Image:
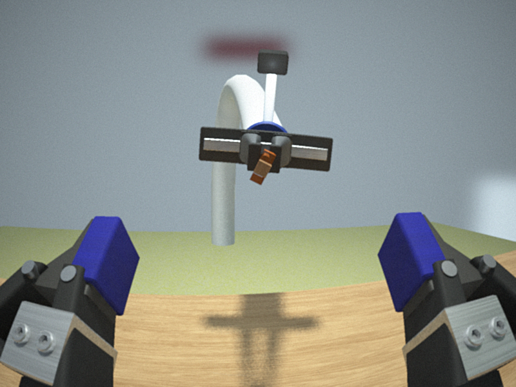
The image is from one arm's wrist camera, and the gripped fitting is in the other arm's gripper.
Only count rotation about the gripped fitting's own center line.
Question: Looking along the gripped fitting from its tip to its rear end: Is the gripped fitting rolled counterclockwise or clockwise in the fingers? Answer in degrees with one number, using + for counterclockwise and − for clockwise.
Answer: -21.3
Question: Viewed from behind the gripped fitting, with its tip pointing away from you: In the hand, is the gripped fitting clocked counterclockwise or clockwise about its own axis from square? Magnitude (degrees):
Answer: counterclockwise, 21.3 deg
